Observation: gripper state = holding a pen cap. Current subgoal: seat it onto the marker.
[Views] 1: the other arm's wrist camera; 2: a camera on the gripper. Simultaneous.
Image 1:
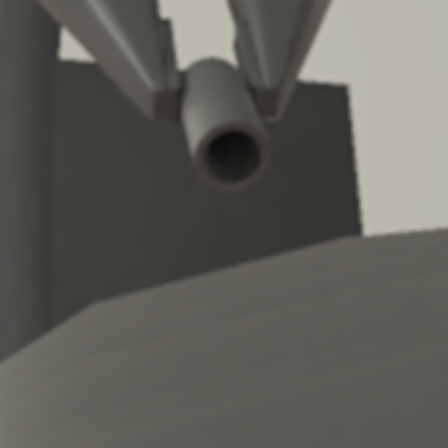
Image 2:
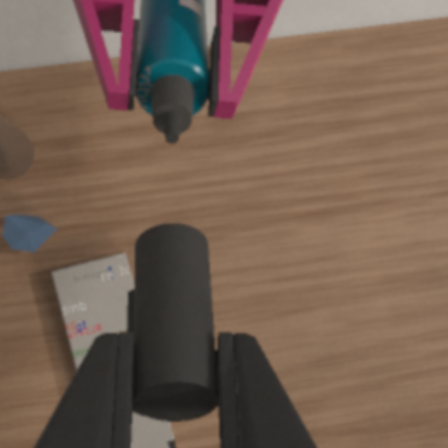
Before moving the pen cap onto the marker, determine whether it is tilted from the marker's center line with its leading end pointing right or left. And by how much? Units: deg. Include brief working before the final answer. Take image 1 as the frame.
Leading end at (232, 156)
20 mm back along its center line: (216, 107)
If it were straight, that would be at (220, 99)
The difference has a component of 5.2 px left
At about 5.71 px/mm, that's 5.2 / 5.71 = 0.9 mm
Its back end leans asin(0.9 / 20) = 3° that way, so its leading end points right
Answer: 3° right
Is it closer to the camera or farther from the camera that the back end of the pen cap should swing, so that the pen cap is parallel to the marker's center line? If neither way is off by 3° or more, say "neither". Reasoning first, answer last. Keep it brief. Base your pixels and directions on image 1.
Leading end at (232, 156)
20 mm back along its center line: (216, 107)
If it were straight, that would be at (220, 99)
The difference has a component of 7.2 px farther from the camera
At about 5.04 px/mm, that's 7.2 / 5.04 = 1.4 mm
Its back end leans asin(1.4 / 20) = 4° that way, so its leading end points closer to the camera
Answer: Closer
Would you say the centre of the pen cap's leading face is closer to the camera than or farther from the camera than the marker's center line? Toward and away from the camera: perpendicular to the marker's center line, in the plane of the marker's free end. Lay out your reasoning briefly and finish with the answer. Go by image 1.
Image 1: leading end at (232, 156), marker at (256, 273)
Image 2: leading end at (171, 245), marker at (172, 138)
Let g be the gap along the axis, d the offset away from image 1's camera, and s the offset to the right in image 1
s ≈ 0.2 mm
In image 1 it looks 18.5 mm out along the axis: 0.6 g - 0.8 d = 18.5
In image 2 it looks 17.6 mm out along the axis: 0.63 g + 0.76 d - 0.16 s = 17.6
Solving: g = 29.3 mm, d = -1.1 mm
Answer: Closer
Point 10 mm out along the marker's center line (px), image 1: (247, 231)
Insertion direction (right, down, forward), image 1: [0.06, 0.46, -0.89]
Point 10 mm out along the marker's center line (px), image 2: (171, 173)
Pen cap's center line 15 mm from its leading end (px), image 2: (173, 320)
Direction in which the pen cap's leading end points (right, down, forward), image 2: [-0.03, -0.79, 0.61]
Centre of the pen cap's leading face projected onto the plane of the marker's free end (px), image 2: (172, 134)
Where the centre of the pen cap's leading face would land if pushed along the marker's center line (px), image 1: (256, 266)
